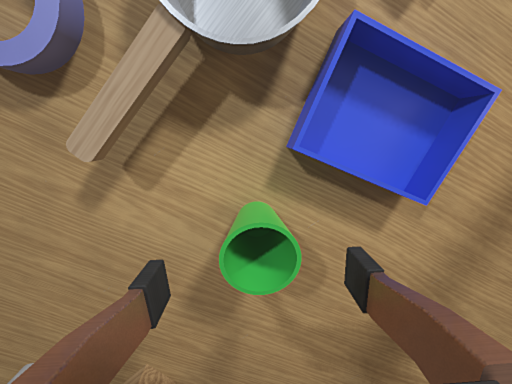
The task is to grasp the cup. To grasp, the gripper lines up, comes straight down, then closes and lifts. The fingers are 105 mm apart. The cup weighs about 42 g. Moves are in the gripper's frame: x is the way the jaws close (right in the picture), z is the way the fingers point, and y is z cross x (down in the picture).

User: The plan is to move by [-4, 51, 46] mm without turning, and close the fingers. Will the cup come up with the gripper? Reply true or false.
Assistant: false
